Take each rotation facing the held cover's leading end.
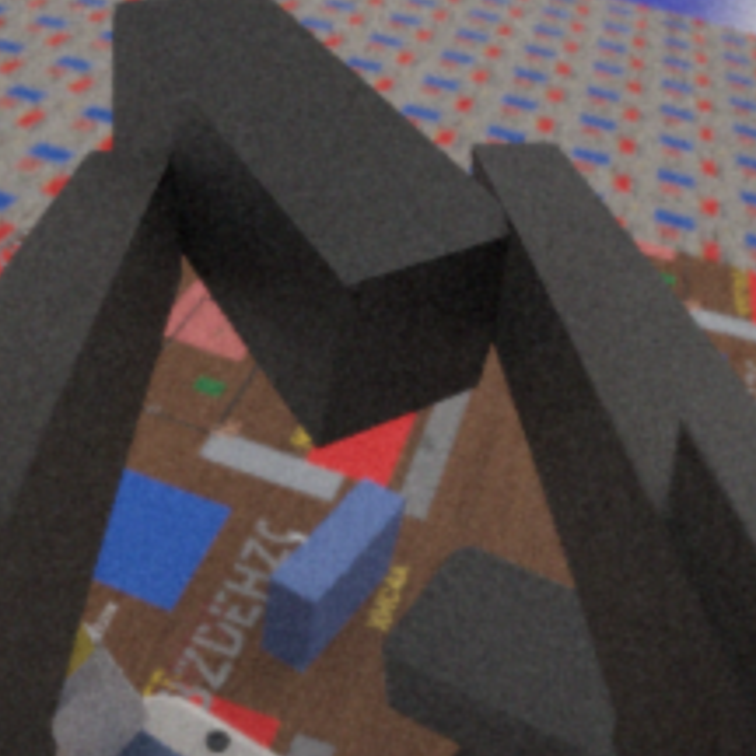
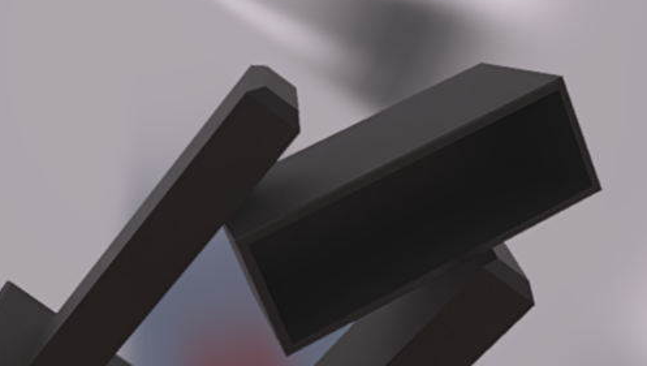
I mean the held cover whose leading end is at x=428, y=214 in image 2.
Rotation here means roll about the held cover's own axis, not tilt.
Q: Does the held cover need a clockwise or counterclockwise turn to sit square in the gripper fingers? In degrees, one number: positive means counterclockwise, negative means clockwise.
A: +30

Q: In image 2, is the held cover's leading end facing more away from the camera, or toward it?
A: toward

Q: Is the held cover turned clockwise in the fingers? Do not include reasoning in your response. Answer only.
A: yes
